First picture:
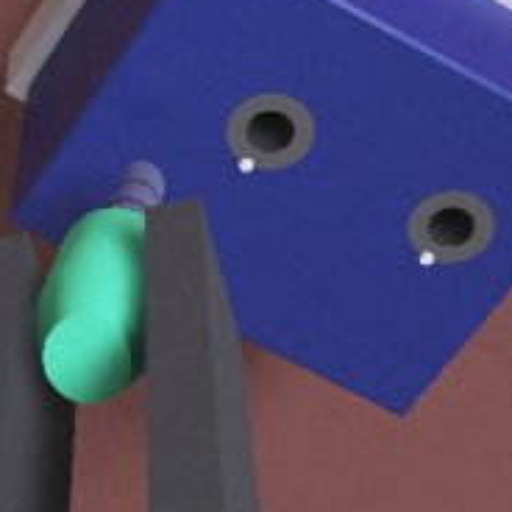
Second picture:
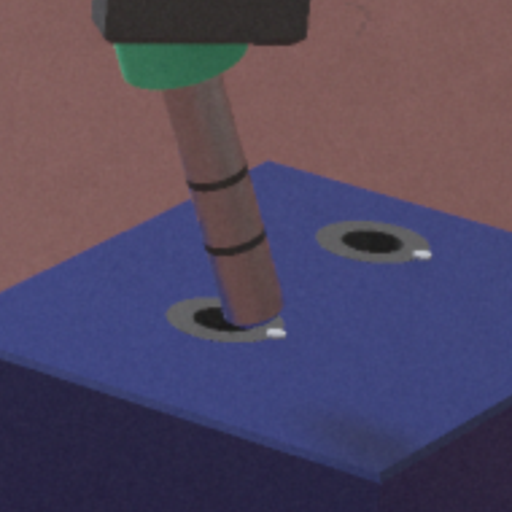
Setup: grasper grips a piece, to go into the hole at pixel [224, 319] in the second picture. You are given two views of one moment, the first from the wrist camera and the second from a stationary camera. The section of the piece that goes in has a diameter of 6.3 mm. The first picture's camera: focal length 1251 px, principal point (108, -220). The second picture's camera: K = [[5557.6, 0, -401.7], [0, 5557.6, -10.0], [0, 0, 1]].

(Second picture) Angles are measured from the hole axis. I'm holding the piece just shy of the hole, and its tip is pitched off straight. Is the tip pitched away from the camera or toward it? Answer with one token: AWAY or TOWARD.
AWAY
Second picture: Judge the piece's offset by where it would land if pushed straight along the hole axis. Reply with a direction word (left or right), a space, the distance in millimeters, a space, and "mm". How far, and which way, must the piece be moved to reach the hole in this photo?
left 3.2 mm
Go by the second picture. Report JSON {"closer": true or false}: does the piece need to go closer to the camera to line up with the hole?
{"closer": false}
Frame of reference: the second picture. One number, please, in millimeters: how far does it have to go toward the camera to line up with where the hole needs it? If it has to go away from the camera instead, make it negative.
-18.2 mm
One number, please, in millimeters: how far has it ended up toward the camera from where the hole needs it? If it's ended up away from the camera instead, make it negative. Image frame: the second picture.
+18.2 mm
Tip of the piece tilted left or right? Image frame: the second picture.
Right
